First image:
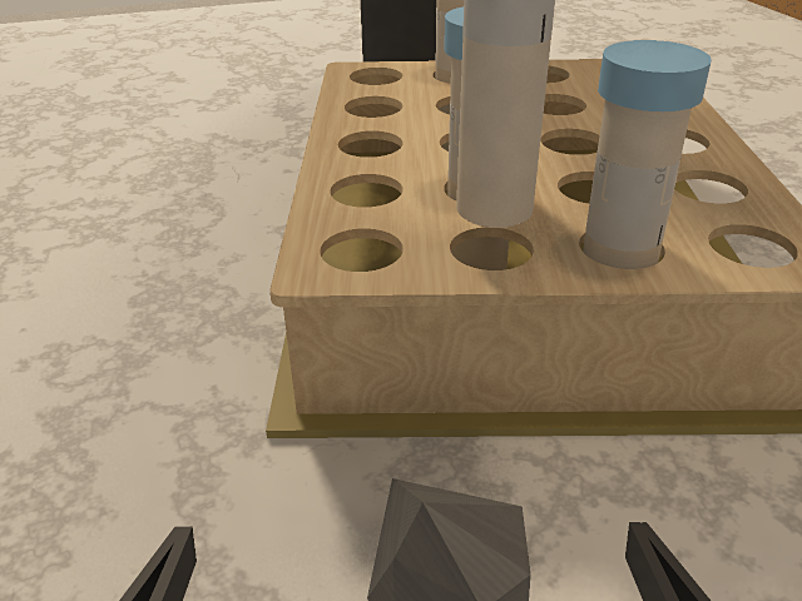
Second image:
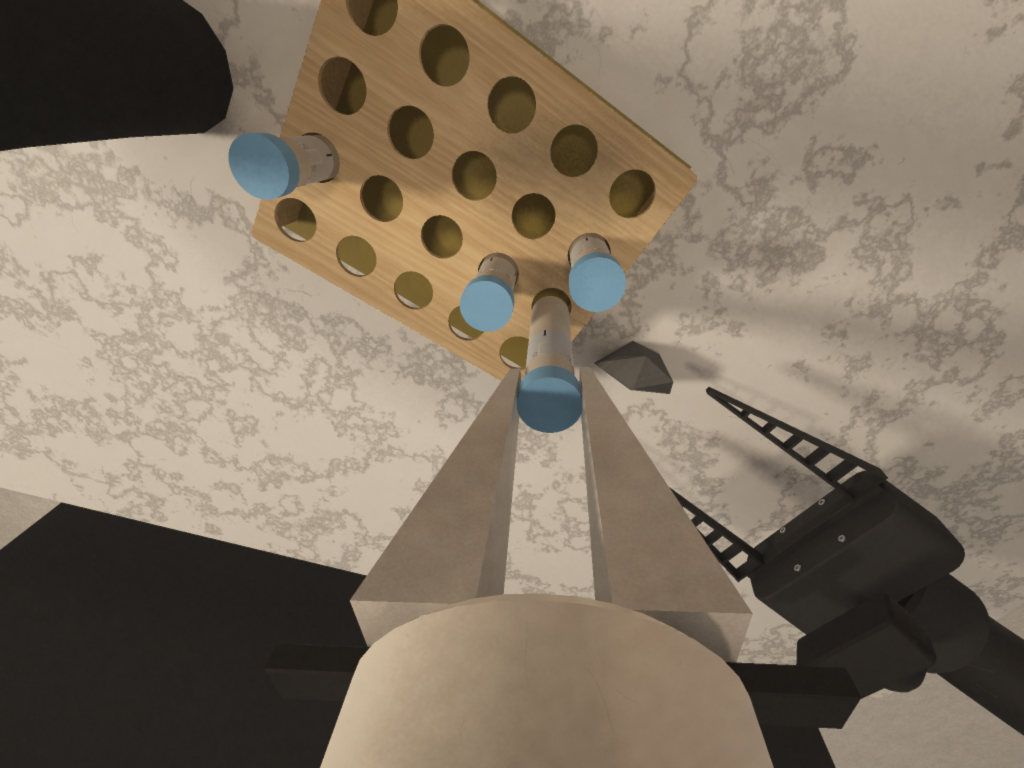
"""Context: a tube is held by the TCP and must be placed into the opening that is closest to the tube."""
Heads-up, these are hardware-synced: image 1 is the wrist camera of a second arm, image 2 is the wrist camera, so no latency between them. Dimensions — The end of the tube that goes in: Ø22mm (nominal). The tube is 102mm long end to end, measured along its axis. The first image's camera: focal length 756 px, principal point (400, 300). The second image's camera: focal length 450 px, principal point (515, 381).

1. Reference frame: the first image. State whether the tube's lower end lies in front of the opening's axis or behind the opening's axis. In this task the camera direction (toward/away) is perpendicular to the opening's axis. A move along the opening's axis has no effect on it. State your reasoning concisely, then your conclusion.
The first image: tip at (494, 211), opening at (491, 247)
The second image: tip at (550, 313), opening at (551, 307)
Let g be the gap along the axis, d the offset away from the first image's camera, and s the offset to the right in the first image
s ≈ 0.1 mm
In the first image it looks 10.6 mm out along the axis: 0.86 g + 0.52 d = 10.6
In the second image it looks 3.5 mm out along the axis: 0.35 g - 0.62 d - 0.7 s = 3.5
Solving: g = 11.8 mm, d = 0.9 mm
Answer: Behind

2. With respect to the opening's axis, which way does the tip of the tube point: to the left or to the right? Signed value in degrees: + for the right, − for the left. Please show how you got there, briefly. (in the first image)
Tip at (494, 211)
50 mm back along its center line: (506, 34)
If it were straight, that would be at (505, 34)
The difference has a component of 0.9 px to the right
At about 4.01 px/mm, that's 0.9 / 4.01 = 0.2 mm
Its tail end leans asin(0.2 / 50) = 0° that way
Answer: 0
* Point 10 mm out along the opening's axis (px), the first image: (493, 218)
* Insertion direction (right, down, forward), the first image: [0.01, 0.82, 0.58]
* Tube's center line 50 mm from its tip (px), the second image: (549, 349)
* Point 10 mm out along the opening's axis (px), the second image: (551, 313)
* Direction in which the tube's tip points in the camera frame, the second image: [0.07, -0.50, 0.86]
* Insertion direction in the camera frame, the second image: [0.07, -0.50, 0.86]
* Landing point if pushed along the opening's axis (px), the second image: (550, 306)
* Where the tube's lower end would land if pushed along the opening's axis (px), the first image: (492, 246)

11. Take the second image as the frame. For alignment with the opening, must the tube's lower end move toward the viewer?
No

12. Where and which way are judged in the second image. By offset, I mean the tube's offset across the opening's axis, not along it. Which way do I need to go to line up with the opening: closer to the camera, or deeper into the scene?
Deeper into the scene.
